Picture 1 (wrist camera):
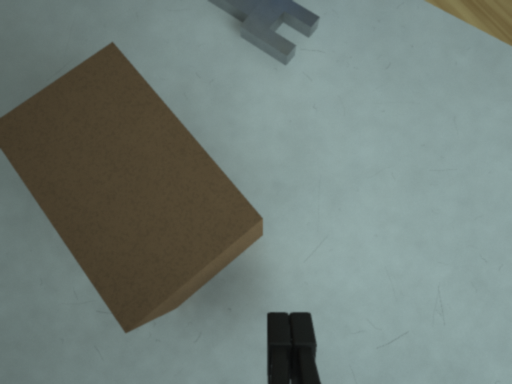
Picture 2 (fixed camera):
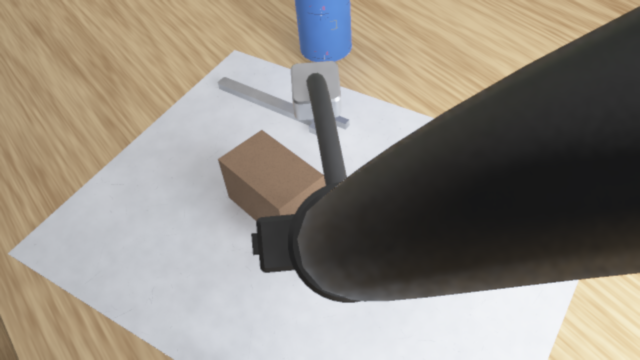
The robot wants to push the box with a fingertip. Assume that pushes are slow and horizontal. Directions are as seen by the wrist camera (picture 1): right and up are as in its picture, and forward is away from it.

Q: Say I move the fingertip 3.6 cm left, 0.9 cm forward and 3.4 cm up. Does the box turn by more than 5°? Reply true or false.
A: false
